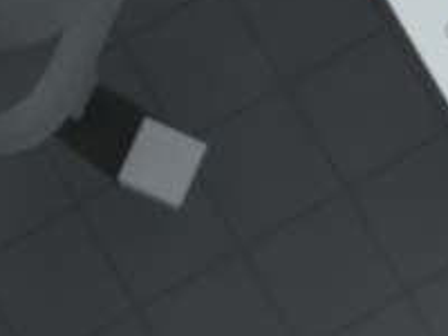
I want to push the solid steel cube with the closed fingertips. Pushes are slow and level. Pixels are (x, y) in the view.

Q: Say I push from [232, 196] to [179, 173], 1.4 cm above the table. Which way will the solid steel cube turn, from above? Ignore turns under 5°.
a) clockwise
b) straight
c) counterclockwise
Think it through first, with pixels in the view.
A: In the view, it goes mostly left.
The center of mass is at [162, 165].
The push's line passes through the center of mass.
Pushing left, through the center of mass, slides it with almost no turn.
Answer: b
